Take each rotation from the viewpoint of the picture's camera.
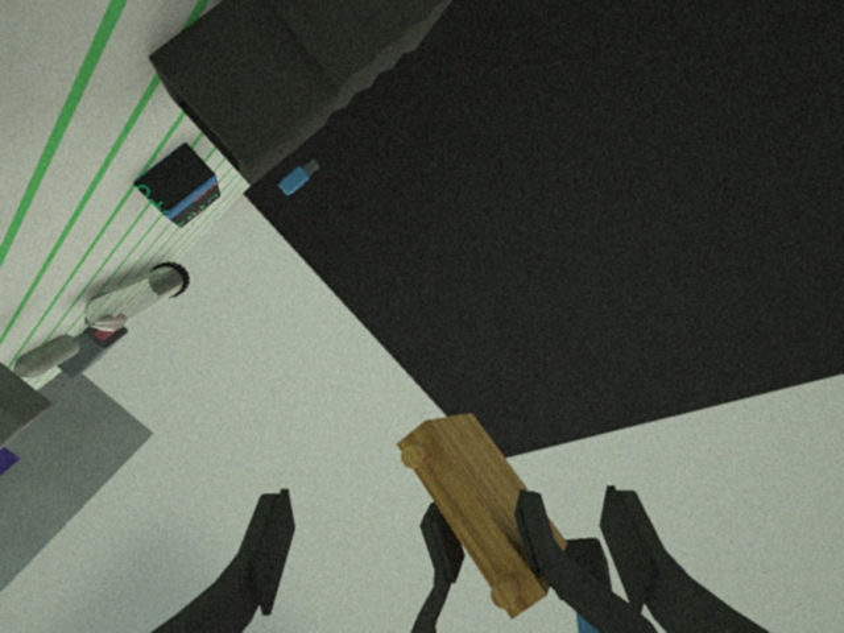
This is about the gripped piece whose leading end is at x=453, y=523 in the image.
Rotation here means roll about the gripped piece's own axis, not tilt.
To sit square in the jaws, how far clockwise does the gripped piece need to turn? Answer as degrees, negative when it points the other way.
27
